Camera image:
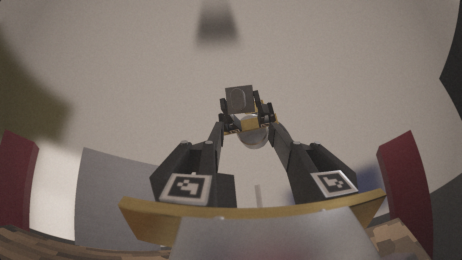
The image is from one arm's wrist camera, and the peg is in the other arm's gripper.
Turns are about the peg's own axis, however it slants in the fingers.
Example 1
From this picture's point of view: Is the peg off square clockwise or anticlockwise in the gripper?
clockwise

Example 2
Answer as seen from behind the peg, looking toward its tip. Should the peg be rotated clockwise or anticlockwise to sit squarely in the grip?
clockwise

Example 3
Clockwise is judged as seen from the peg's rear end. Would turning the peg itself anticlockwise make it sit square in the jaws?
no
